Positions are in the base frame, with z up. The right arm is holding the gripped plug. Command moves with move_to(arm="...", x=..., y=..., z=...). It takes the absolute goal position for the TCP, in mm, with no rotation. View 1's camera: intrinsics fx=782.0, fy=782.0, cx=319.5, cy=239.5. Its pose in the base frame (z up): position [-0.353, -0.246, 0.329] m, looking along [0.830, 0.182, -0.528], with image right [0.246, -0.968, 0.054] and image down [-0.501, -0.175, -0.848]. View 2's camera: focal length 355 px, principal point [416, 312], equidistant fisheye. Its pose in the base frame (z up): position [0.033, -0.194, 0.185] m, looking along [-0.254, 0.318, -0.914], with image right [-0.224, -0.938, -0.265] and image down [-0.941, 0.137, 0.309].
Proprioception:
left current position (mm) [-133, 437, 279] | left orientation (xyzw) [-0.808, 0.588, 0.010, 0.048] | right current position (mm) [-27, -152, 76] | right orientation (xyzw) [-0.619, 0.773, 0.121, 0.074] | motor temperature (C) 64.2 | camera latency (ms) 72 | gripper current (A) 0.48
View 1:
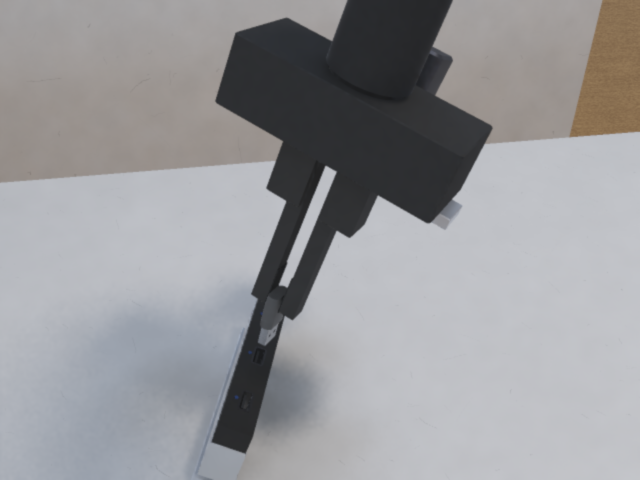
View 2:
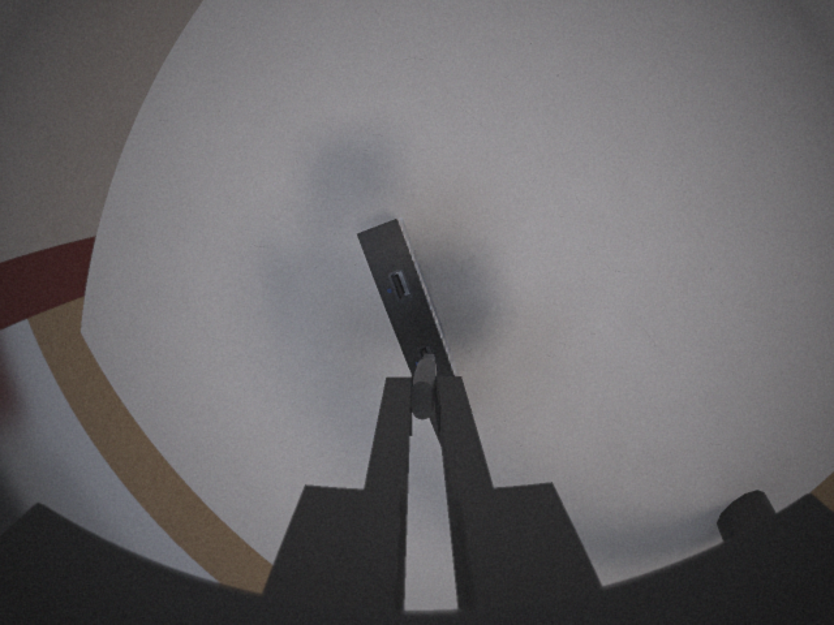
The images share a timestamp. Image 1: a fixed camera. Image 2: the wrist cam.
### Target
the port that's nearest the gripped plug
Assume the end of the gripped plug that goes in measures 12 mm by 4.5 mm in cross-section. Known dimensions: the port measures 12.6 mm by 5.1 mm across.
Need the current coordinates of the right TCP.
[-27, -152, 76]
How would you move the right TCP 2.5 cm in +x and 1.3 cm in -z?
move_to(arm="right", x=-2, y=-152, z=63)
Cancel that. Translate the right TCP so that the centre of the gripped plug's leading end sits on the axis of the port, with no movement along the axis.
move_to(arm="right", x=-28, y=-152, z=76)
